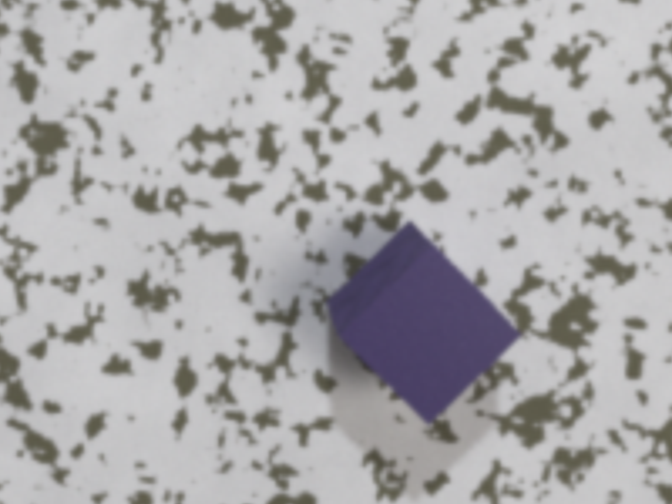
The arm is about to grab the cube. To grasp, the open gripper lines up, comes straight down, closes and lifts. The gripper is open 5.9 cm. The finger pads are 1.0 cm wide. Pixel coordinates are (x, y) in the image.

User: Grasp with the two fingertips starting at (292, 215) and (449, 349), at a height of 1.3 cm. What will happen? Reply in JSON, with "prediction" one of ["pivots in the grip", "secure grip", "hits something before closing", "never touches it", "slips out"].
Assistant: {"prediction": "hits something before closing"}
